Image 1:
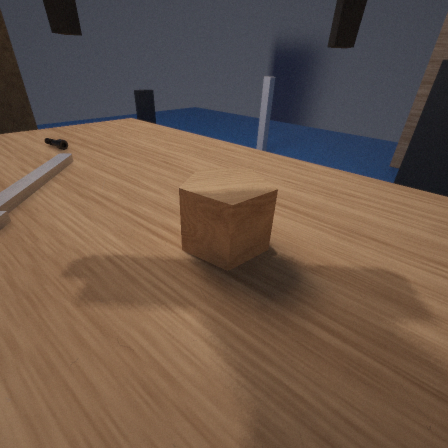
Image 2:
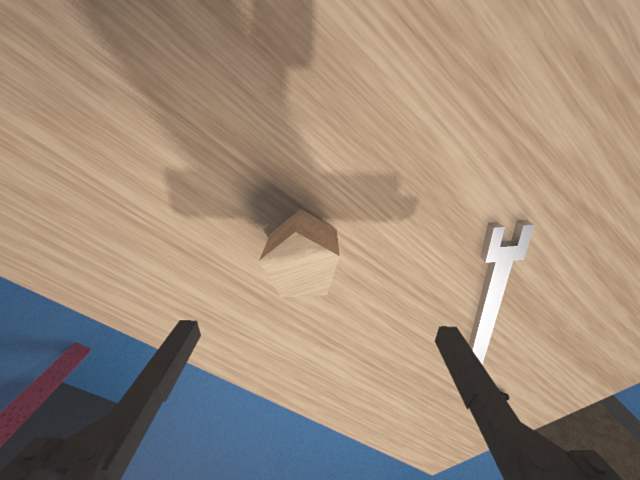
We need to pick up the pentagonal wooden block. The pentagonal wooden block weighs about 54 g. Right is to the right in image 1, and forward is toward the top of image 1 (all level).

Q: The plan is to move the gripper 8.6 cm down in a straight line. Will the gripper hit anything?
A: No
